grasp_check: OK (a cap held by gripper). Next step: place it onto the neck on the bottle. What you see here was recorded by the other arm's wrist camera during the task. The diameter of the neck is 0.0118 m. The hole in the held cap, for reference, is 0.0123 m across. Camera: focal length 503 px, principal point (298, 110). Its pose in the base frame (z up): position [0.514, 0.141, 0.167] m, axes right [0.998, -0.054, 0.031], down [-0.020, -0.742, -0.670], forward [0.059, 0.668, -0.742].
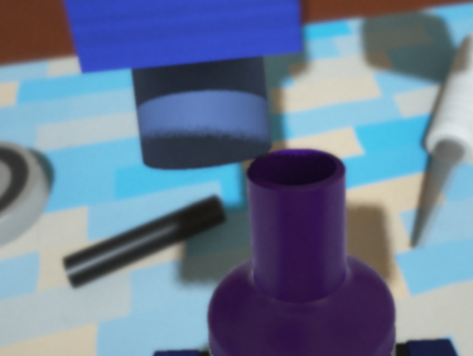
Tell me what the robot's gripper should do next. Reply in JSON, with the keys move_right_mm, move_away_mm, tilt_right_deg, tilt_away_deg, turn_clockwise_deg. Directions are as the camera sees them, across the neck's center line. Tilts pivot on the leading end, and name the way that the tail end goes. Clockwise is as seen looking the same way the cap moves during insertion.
{"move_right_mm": 10.1, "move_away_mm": -1.3, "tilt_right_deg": 2, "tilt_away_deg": -13, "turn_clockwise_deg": 0}
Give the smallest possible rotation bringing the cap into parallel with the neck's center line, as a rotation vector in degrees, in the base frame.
[13, 2, -1]
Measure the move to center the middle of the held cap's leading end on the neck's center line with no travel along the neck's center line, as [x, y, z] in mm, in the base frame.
[10.1, -0.5, 0.7]
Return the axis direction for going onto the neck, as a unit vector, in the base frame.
[0.03, -0.49, -0.87]
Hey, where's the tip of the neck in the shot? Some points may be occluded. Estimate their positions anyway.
(295, 166)
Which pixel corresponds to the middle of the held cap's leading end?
(209, 155)
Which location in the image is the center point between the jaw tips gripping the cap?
(213, 41)
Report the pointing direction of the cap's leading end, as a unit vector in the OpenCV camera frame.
[0.09, 0.99, 0.11]
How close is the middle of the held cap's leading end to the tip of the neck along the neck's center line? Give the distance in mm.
1.7 mm
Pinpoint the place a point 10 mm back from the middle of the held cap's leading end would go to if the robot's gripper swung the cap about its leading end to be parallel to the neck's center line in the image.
(201, 73)
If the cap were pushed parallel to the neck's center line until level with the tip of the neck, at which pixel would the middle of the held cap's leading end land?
(210, 168)
